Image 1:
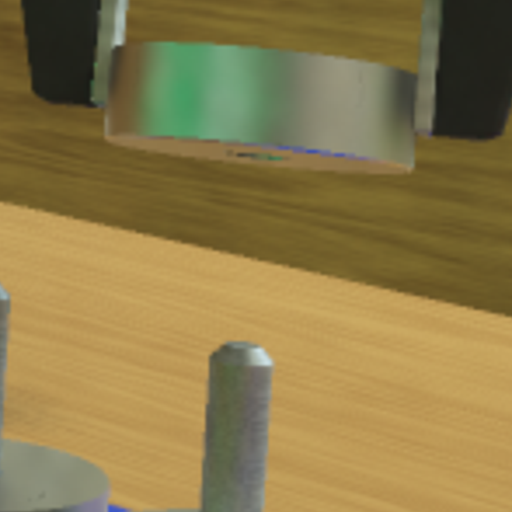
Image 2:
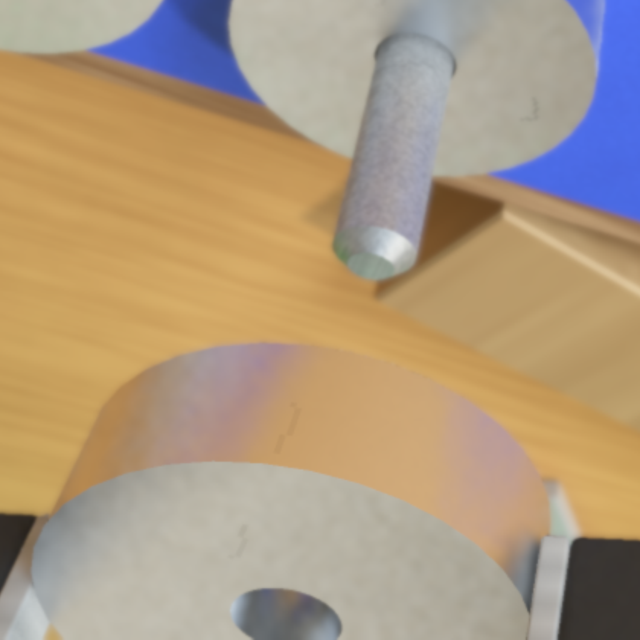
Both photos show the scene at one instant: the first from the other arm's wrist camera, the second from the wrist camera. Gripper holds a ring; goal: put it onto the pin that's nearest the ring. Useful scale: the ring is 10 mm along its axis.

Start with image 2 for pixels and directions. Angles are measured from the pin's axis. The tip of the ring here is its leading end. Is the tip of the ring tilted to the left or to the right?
The tip is tilted to the right.
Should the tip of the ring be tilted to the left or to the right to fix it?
The tip should be tilted to the left.
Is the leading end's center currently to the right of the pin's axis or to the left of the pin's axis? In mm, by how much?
right, 0.2 mm
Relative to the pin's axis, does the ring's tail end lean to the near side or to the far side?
near side
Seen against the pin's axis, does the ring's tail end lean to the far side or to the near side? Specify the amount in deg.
near side, 10°
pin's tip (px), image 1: [242, 344]
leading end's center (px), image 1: [256, 156]
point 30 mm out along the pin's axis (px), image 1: [260, 72]
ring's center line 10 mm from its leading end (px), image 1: [264, 65]
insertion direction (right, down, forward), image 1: [-0.06, 1.00, 0.05]
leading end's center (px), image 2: [323, 499]
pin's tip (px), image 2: [370, 266]
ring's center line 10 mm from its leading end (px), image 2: [287, 618]
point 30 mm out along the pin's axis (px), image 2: [294, 620]
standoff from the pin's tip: 20.8 mm
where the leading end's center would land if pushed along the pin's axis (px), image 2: [373, 266]
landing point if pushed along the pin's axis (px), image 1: [244, 345]
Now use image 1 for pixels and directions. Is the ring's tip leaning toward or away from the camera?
It's leaning toward the camera.
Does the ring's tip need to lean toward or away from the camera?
It needs to lean away from the camera.
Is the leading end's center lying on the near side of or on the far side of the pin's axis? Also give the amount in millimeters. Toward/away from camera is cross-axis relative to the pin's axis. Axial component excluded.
0.0 mm
